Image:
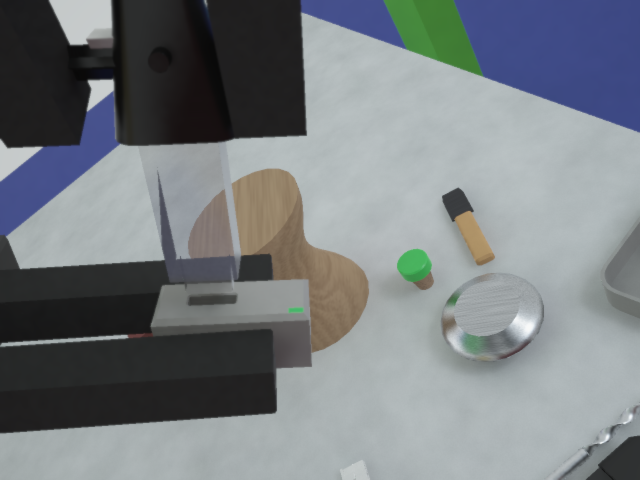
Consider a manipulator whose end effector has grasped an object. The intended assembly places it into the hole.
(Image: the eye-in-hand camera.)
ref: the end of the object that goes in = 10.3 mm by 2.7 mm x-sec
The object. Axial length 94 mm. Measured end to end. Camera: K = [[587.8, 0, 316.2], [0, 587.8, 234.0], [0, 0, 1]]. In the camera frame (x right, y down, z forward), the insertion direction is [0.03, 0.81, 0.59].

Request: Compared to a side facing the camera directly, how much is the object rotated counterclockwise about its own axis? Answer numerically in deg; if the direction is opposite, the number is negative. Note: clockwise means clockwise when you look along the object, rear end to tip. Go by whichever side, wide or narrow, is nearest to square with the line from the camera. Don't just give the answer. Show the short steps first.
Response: Across its tip, its midline runs from [187, 290] to [232, 288]
Square to the camera, that would run from [187, 293] to [232, 284]
So it's rolled about 13° clockwise
Final answer: -13
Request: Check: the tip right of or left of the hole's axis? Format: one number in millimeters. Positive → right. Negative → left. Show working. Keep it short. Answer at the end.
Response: Tip at [210, 289], hole at [212, 299]
Gap along the axis ≈ 3.0 mm
Pushed straight in, it lands at [212, 299]
Its miss has a component of 0.0 px right
Scale that way ≈ 4.59 px/mm
Offset = 0.0 / 4.59 = 0.0 mm
Final answer: 0.0
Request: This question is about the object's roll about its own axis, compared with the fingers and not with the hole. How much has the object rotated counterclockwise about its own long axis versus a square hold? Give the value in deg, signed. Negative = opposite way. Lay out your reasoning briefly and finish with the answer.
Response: Across its tip, its midline runs from [187, 290] to [232, 288]
Square in the fingers, that would run from [187, 290] to [232, 288]
So it's rolled about 0°
Final answer: 0
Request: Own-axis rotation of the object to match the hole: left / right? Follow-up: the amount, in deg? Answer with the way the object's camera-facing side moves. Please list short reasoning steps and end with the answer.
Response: Across its tip, its midline runs from [187, 290] to [232, 288]
Matched to the hole, that would run from [187, 290] to [232, 288]
So it's rolled about 0°
Final answer: 0°
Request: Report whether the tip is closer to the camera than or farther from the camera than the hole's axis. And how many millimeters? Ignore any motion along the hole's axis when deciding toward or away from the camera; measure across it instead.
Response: 0.0 mm
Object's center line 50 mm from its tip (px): [169, 65]
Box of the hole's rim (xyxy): [187, 293, 236, 304]
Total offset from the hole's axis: 0.0 mm
